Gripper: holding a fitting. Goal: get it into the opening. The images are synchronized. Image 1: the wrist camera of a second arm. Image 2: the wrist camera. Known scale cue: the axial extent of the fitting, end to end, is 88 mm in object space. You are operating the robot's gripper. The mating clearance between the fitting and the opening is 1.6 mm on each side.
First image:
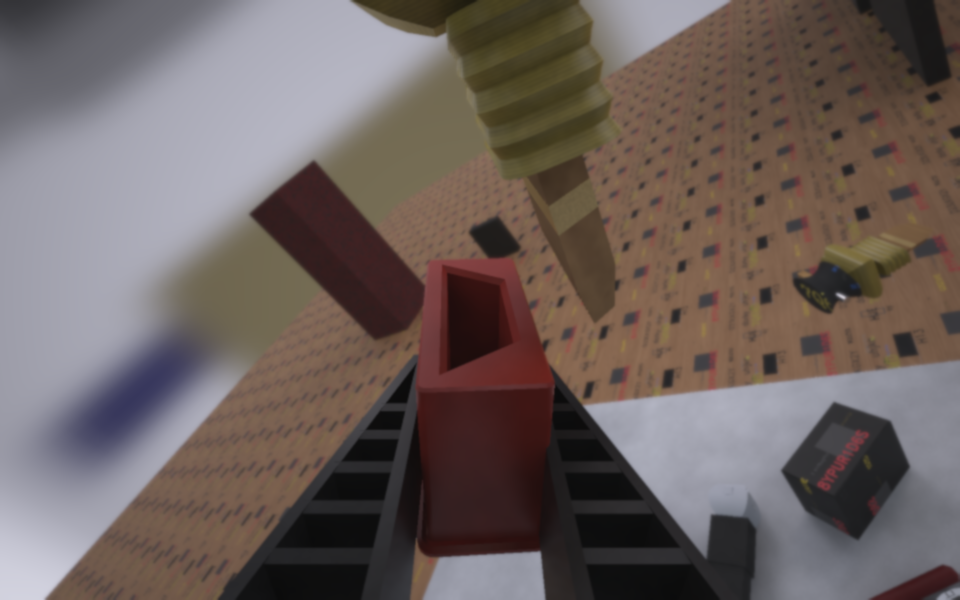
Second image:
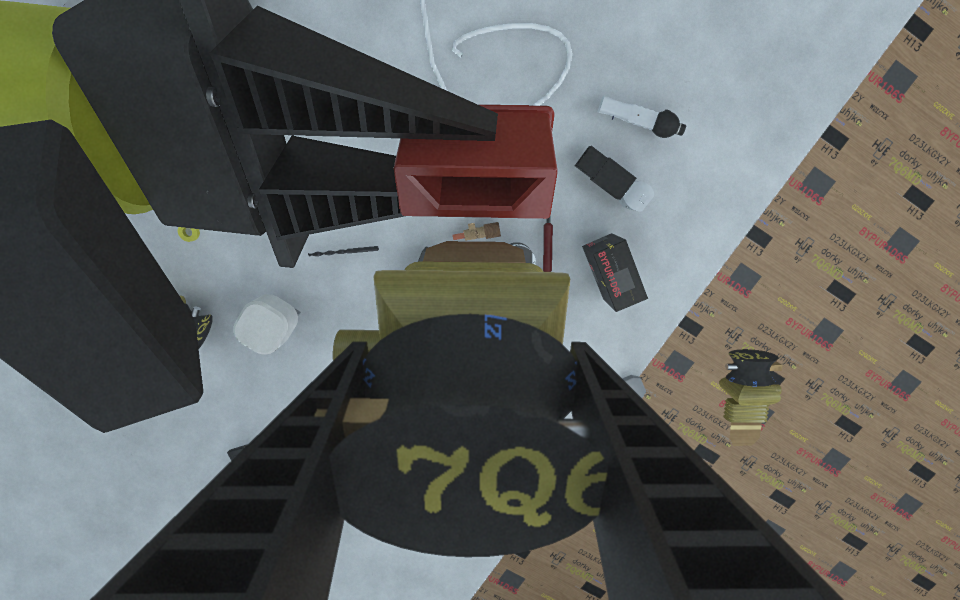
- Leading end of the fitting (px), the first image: [591, 294]
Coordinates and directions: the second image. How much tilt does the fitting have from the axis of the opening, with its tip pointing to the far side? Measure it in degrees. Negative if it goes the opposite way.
22
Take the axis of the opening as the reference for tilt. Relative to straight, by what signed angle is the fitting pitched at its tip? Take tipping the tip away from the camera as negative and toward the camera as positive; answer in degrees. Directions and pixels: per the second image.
-22°
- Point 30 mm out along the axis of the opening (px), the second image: [472, 275]
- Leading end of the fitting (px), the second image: [475, 247]
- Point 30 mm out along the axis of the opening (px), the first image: [475, 111]
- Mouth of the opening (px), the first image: [476, 306]
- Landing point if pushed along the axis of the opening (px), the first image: [590, 303]
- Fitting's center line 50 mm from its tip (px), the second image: [471, 339]
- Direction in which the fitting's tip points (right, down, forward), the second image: [0.01, -0.47, 0.88]
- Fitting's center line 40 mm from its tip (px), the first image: [505, 38]
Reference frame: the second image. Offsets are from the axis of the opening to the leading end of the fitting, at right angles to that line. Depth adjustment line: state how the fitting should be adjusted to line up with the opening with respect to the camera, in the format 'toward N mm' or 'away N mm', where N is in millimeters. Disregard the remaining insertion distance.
toward 19 mm
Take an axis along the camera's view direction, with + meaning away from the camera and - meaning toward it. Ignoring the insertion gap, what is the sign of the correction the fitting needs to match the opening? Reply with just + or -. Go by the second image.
-
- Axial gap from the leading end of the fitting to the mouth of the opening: 2 mm
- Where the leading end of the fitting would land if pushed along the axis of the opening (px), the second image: [475, 243]
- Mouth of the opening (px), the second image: [475, 194]
